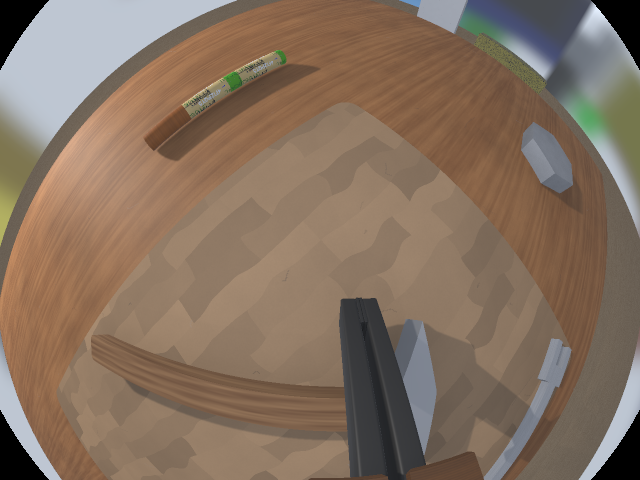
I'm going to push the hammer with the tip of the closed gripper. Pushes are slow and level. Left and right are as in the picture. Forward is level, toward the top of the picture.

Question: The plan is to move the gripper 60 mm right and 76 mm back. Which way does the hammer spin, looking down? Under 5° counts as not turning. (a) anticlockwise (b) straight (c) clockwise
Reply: c

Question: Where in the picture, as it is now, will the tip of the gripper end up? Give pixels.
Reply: (458, 430)

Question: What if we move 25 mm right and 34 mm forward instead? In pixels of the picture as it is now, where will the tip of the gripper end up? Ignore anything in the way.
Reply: (403, 239)
